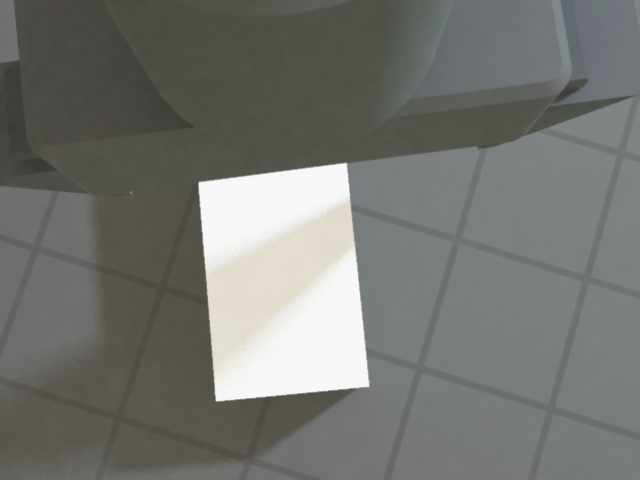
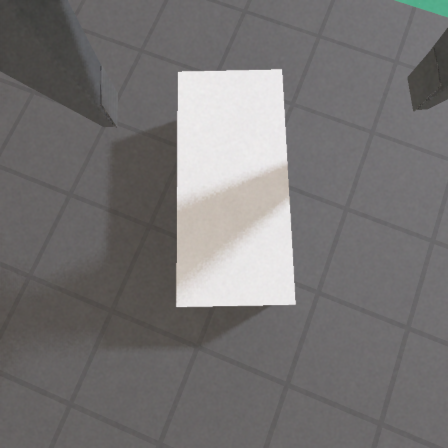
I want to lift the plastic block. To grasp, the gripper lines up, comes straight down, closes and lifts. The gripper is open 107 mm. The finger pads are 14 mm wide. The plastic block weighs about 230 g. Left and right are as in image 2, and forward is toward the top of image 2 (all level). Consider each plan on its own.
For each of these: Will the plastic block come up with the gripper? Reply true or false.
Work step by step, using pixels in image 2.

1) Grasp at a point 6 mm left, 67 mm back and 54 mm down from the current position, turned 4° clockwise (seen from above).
Open fingertips: (133, 287) and (353, 289)
Their height above the table: 27 mm
Way in: clear.
The fingers overlap it by 17 mm from their tips.
Width at the pads: 51 mm
Once gripped, the pads press on it head-on.
Weight: about 230 g
Center of mass: (231, 193), 51 mm horizontally from the middle of where it's gripped
The pads can hold that.
Answer: true

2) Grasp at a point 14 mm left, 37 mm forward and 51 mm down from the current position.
Open fingertips: (126, 96) and (325, 85)
Their height above the table: 30 mm
Way in: clear.
The fingers overlap it by 14 mm from their tips.
Width at the pads: 51 mm
Once gripped, the pads press on it head-on.
Weight: about 230 g
Center of mass: (231, 193), 54 mm horizontally from the middle of where it's gripped
The pads can hold that.
Answer: true

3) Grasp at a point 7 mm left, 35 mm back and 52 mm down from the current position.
Open fingertips: (132, 229) and (346, 217)
Their height above the table: 29 mm
Way in: clear.
The fingers overlap it by 15 mm from their tips.
Width at the pads: 51 mm
Once gripped, the pads press on it head-on.
Weight: about 230 g
Center of mass: (231, 193), 18 mm horizontally from the middle of where it's gripped
The pads can hold that.
Answer: true

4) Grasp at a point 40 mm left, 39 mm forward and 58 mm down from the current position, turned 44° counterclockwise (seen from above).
Open fingertips: (110, 161) and (243, 32)
Their height above the table: 23 mm
Way in: clear.
The fingers overlap it by 21 mm from their tips.
They only catch its edge, so the first finger pushes it aside.
Answer: false

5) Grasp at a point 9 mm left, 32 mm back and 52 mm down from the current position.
Open fingertips: (128, 224) and (342, 212)
Their height above the table: 29 mm
Way in: clear.
The fingers overlap it by 15 mm from their tips.
Width at the pads: 51 mm
Once gripped, the pads press on it head-on.
Weight: about 230 g
Center of mass: (231, 193), 15 mm horizontally from the middle of where it's gripped
The pads can hold that.
Answer: true
